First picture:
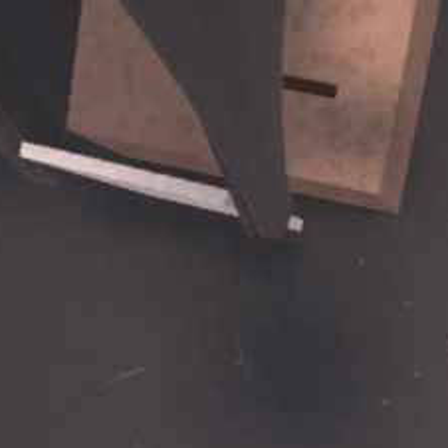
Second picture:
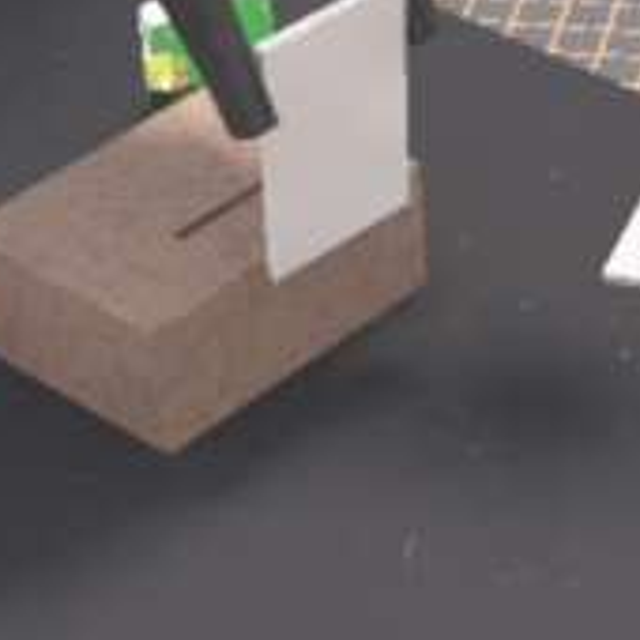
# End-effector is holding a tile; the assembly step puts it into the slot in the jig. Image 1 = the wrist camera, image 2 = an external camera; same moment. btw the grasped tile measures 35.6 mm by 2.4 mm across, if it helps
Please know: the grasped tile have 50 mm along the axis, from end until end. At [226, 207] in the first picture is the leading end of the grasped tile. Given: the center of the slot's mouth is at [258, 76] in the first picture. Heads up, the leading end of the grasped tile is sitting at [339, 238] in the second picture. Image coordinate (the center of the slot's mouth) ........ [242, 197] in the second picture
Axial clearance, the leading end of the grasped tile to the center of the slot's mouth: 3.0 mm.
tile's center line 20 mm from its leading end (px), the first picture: [192, 196]
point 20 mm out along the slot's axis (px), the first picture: [226, 44]
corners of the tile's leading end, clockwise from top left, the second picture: [269, 275], [399, 198], [408, 203], [277, 280]
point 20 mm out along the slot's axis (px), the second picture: [231, 111]
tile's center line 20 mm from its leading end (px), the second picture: [336, 150]
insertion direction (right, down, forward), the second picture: [0.08, 0.73, 0.68]
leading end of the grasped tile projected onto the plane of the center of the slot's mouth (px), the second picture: [341, 251]
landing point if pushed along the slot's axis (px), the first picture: [230, 209]
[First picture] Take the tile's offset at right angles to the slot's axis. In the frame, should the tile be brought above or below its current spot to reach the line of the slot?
Above
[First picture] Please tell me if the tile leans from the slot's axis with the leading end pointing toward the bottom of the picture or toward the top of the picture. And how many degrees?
2° up
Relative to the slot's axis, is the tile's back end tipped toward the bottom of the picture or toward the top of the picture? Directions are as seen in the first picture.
down
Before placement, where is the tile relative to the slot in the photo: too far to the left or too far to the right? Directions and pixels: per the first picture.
It's too far to the left.
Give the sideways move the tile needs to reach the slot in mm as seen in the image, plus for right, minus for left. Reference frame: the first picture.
+7.6 mm
